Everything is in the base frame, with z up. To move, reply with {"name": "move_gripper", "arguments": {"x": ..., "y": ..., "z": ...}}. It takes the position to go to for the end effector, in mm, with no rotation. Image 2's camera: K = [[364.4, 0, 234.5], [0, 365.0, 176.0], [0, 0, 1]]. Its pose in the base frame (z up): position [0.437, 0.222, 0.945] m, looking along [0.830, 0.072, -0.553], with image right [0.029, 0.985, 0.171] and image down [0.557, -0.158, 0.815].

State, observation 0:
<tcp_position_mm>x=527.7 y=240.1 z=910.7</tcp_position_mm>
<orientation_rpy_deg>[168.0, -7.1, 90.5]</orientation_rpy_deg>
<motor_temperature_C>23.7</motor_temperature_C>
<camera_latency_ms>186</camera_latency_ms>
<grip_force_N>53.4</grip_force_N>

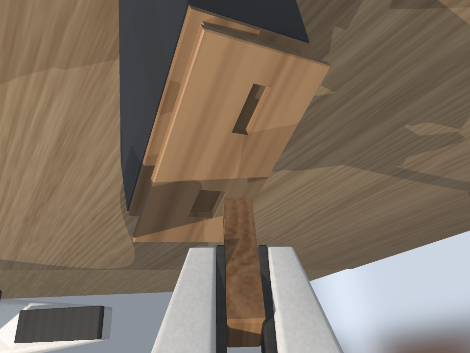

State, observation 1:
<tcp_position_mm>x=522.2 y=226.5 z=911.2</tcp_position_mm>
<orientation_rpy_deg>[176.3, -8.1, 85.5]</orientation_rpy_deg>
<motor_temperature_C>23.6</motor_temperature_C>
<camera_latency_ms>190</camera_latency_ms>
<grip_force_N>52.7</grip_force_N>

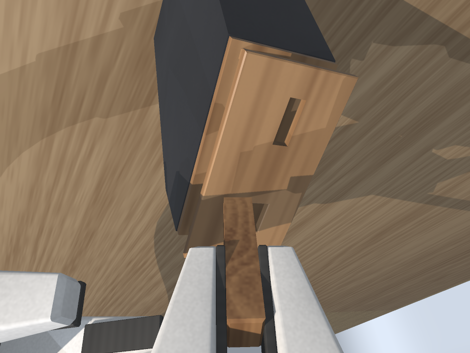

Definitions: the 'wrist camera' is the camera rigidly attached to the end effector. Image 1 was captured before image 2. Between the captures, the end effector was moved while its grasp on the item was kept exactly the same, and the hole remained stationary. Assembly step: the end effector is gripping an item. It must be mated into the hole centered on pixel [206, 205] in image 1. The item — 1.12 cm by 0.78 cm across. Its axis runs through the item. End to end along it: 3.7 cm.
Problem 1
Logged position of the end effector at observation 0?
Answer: x=527.7 y=240.1 z=910.7
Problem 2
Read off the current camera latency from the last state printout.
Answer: 190 ms
